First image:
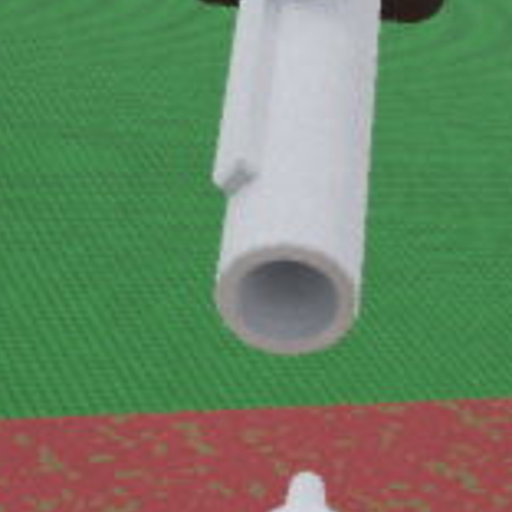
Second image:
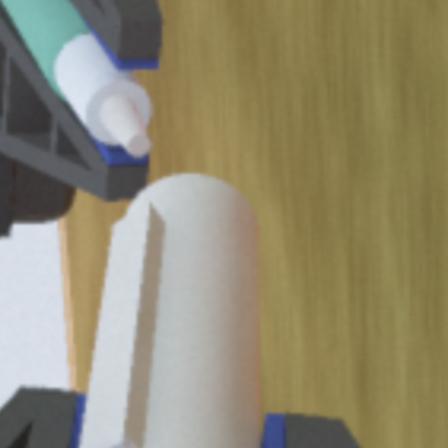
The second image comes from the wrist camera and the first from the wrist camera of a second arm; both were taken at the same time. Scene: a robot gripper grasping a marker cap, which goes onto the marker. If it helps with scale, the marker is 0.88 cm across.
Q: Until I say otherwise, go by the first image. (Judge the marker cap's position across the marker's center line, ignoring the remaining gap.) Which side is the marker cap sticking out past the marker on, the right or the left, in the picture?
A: left
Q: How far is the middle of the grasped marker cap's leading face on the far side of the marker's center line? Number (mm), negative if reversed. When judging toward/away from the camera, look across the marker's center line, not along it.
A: -3
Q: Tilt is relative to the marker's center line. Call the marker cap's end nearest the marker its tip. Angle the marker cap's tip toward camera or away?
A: toward
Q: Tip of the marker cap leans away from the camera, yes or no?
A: Yes
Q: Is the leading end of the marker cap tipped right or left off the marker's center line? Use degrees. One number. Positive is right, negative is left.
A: -1
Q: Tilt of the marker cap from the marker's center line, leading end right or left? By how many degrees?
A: left, 1°
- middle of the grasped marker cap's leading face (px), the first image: (286, 301)
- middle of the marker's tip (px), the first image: (306, 487)
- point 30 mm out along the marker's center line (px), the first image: (315, 334)
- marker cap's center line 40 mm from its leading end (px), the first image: (313, 55)
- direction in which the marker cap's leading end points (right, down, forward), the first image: [-0.10, 0.76, -0.64]
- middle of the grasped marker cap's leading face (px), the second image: (190, 235)
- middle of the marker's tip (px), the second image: (138, 145)
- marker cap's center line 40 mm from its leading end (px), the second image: (175, 444)
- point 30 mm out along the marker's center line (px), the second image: (212, 260)
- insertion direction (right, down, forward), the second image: [-0.22, -0.54, 0.82]
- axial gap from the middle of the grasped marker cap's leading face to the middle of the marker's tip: 30 mm
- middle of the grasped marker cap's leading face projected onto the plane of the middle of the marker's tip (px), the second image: (117, 120)
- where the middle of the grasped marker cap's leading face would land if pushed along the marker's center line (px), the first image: (272, 453)
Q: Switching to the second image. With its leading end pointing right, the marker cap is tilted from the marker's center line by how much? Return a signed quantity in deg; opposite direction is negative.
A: 17
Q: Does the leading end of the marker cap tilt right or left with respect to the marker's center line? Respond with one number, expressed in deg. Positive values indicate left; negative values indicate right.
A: -17
